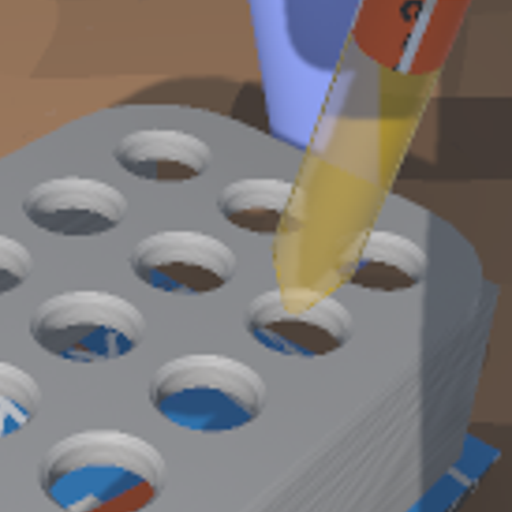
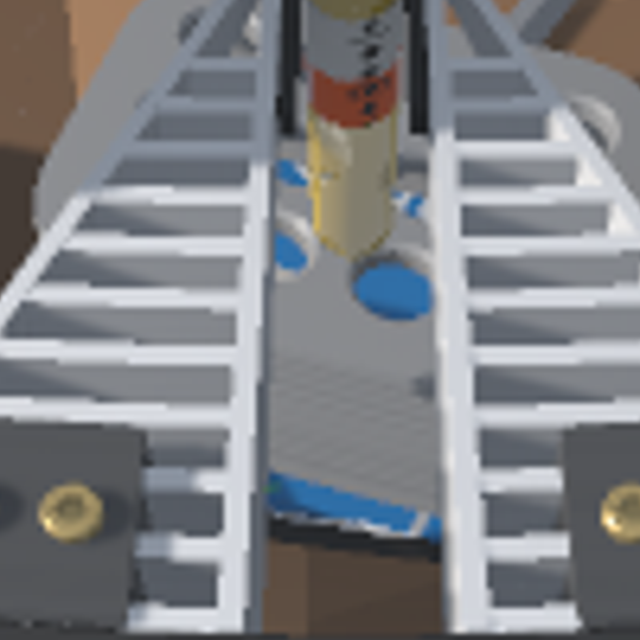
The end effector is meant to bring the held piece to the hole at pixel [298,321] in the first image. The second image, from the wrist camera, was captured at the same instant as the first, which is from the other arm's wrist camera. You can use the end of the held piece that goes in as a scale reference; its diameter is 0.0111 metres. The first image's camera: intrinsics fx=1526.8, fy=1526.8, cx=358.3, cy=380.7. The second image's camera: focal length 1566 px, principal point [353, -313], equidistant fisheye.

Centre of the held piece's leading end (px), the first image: [293, 307]
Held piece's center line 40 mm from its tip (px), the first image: [385, 75]
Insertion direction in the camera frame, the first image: [-0.13, 0.77, 0.63]
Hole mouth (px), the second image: [399, 281]
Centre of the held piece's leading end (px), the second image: [353, 251]
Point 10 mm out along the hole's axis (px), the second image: [408, 239]
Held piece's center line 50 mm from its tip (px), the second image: [353, 66]
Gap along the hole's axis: 8.1 mm
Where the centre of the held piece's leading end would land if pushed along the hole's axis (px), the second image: [347, 284]
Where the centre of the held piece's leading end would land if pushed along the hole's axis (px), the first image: [287, 354]
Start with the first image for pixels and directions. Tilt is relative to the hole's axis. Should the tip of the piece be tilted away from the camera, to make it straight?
No
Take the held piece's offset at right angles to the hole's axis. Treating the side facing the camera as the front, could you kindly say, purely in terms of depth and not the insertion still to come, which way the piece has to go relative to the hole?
Toward the back
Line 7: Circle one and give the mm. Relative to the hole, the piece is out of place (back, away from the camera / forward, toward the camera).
Forward, toward the camera, 7.7 mm
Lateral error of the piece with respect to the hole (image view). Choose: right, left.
Left
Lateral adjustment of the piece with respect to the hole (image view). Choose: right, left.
Right
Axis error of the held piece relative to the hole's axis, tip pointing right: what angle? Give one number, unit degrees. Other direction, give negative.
-10
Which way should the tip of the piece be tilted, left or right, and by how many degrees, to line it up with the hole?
Right, 10 degrees
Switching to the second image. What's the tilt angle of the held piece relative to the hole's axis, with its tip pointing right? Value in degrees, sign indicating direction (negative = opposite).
4
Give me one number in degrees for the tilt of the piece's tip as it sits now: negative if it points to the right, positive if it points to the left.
-4°
